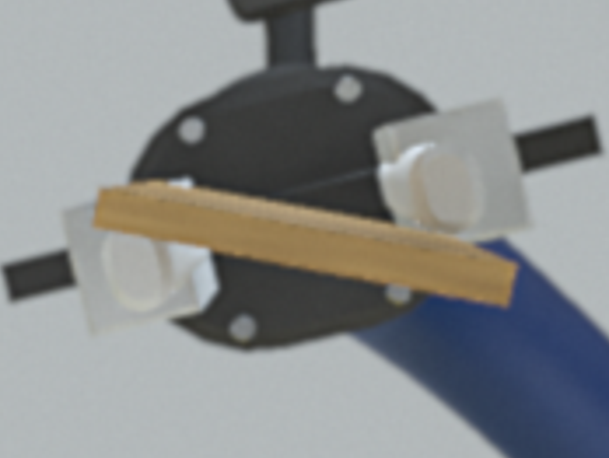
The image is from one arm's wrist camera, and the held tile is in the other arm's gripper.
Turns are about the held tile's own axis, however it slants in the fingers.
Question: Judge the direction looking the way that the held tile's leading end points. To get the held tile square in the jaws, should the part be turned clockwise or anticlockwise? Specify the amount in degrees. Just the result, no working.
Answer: 25° clockwise
